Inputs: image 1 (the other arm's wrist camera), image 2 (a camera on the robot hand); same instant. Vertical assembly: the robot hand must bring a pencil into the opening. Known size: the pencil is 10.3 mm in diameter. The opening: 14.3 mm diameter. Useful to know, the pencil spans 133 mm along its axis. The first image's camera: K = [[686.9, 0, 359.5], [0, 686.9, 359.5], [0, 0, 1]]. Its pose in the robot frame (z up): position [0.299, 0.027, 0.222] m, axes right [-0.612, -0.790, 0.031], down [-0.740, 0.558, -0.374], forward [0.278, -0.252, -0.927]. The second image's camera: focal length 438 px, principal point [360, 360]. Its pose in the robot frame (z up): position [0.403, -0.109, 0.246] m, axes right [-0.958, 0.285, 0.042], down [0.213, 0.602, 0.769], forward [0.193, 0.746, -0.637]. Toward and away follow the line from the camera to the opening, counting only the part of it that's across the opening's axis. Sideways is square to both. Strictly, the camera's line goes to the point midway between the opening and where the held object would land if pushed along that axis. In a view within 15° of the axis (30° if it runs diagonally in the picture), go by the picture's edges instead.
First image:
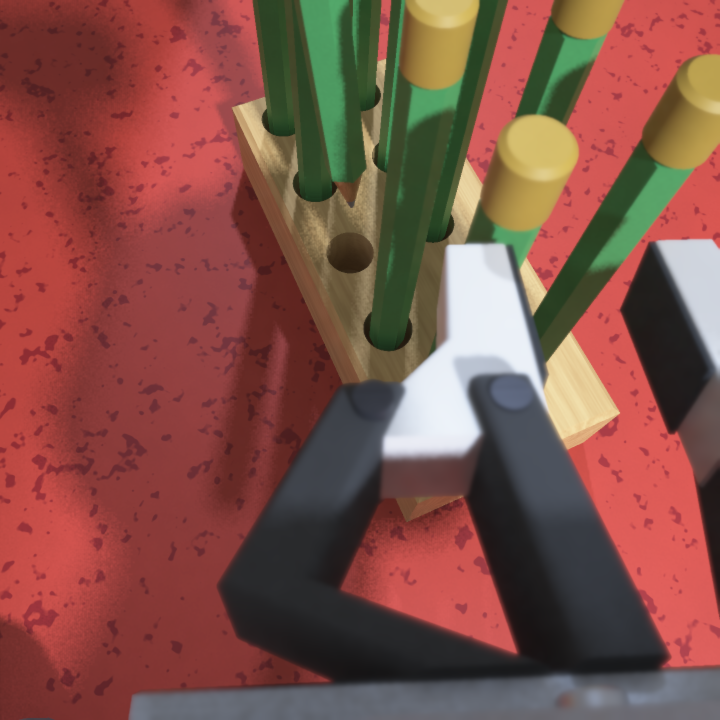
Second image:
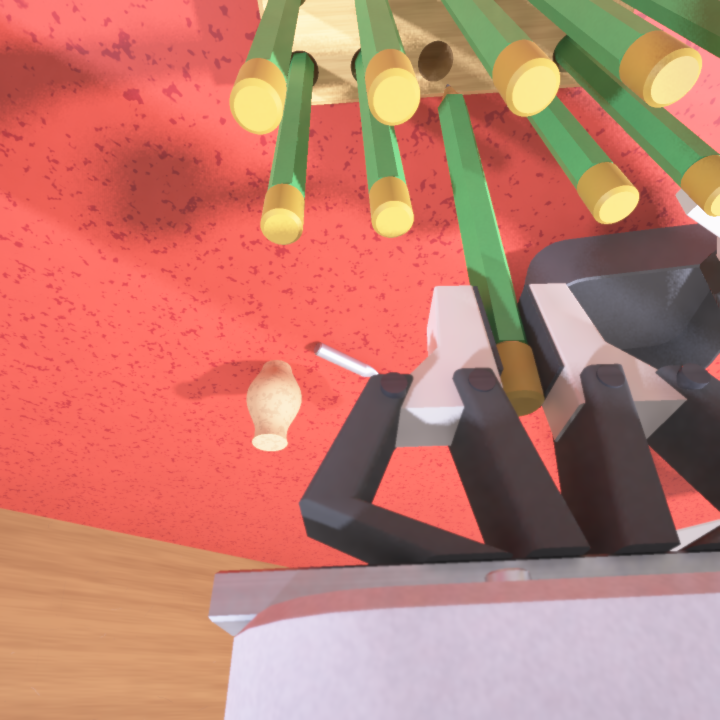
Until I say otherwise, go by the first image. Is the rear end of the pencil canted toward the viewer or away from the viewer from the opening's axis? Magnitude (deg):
1 degree away
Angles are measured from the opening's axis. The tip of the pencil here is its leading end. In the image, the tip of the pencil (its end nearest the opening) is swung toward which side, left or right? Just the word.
right
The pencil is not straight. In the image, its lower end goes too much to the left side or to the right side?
right
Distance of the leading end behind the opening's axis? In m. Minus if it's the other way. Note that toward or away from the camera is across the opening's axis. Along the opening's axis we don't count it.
-0.0007
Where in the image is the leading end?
[351, 206]
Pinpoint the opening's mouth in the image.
[350, 252]
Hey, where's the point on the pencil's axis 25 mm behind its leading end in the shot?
[342, 143]
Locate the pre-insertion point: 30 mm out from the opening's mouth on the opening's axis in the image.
[352, 192]
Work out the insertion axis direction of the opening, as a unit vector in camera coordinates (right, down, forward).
[-0.03, 0.37, 0.93]
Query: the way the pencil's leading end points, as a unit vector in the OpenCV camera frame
[0.08, 0.38, 0.92]
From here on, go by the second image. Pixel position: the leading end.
[447, 85]
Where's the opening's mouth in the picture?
[435, 61]
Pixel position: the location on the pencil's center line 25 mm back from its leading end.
[455, 120]
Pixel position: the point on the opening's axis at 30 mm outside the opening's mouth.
[448, 89]
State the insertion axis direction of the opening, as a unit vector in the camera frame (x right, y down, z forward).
[-0.04, -0.77, 0.64]
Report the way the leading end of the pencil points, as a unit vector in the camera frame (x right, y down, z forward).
[0.01, -0.83, 0.56]
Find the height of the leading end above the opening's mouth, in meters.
0.0249
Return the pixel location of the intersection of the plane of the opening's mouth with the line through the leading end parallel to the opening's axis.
[437, 62]
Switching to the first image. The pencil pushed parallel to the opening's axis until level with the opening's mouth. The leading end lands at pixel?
[350, 254]
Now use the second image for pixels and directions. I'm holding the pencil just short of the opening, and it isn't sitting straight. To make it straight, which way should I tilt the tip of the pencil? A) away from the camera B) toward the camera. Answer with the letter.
A
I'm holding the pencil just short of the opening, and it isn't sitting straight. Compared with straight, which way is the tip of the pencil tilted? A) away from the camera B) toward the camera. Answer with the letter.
B
